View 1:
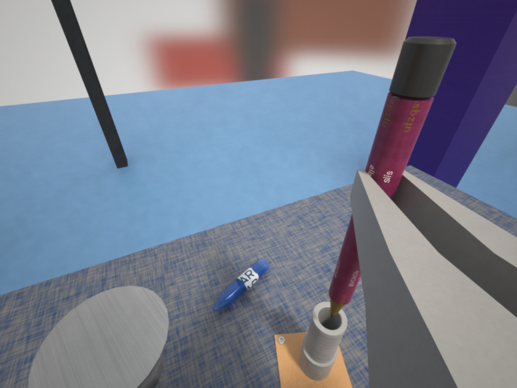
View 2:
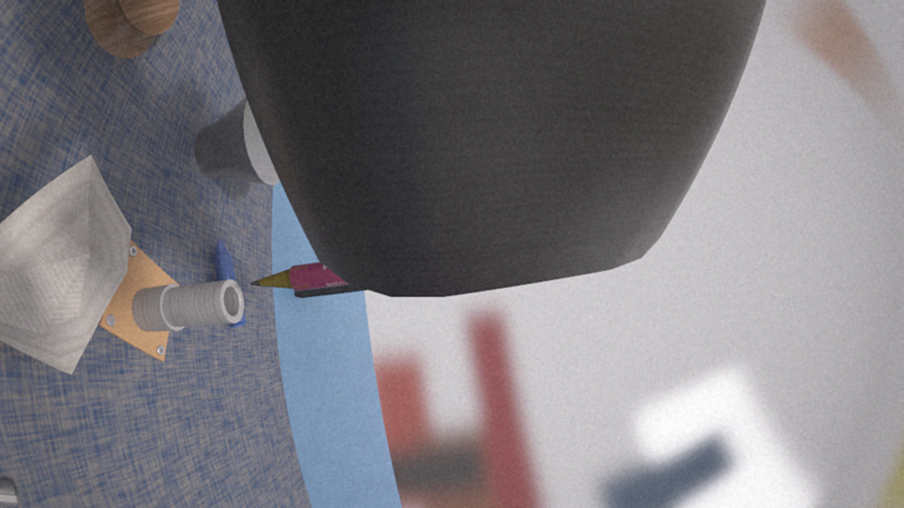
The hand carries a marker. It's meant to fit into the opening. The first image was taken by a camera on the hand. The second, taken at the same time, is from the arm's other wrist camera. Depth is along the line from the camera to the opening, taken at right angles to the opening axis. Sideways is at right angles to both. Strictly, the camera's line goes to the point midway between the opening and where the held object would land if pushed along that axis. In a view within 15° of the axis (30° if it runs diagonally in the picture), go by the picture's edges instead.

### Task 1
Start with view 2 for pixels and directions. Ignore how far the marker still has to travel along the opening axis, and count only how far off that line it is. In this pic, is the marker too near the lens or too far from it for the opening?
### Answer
Too near
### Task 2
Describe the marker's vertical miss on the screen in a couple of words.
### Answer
Too far up
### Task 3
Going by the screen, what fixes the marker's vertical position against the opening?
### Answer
Bring it lower
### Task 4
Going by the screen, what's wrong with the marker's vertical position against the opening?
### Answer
It's high
